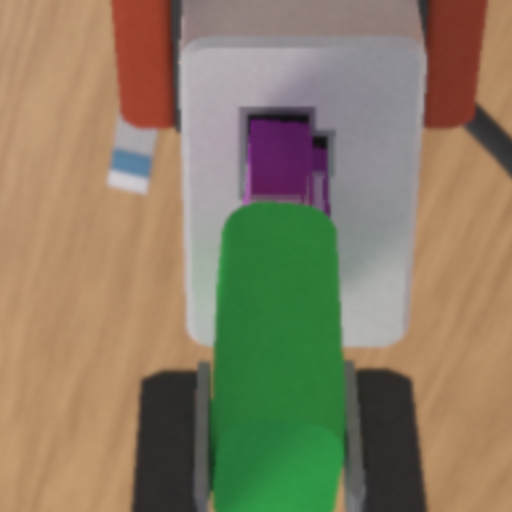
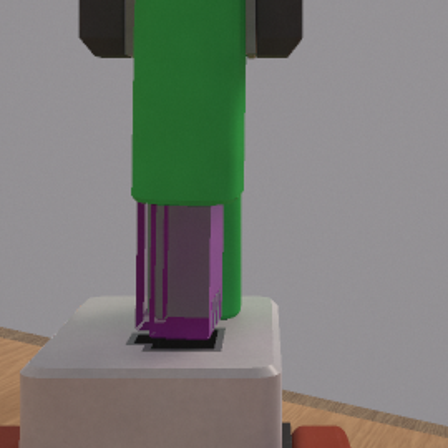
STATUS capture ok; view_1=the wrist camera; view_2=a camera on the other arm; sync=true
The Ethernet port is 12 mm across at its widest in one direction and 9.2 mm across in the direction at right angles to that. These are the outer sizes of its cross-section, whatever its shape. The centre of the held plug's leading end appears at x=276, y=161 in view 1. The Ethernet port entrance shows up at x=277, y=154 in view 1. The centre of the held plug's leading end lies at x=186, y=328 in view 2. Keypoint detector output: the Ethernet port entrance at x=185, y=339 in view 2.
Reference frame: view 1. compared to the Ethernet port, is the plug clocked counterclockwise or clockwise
clockwise
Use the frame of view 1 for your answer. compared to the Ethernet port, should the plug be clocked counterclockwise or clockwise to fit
counterclockwise
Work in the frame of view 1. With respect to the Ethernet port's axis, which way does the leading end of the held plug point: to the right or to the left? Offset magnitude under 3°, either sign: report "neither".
neither
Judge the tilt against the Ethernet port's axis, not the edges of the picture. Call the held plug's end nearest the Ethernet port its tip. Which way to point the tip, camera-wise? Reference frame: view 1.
Toward the camera.
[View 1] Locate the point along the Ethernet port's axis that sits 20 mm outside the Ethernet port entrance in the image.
x=280, y=289
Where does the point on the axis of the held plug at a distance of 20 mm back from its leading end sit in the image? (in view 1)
x=276, y=292
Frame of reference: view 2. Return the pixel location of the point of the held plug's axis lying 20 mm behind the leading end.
x=189, y=154
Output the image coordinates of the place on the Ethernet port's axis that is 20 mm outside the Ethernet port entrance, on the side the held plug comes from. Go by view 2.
x=186, y=164
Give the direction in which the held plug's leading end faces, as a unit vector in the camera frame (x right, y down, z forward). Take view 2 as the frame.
[-0.02, 1.00, 0.02]
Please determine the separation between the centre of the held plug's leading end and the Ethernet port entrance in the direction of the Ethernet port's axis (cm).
0.13
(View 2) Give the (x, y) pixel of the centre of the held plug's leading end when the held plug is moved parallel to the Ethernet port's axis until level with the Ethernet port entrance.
x=186, y=339
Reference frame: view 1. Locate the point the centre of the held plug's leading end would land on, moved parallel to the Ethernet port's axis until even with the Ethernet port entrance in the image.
x=276, y=153
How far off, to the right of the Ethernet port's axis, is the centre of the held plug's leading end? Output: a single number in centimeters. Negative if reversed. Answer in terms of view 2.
+0.01
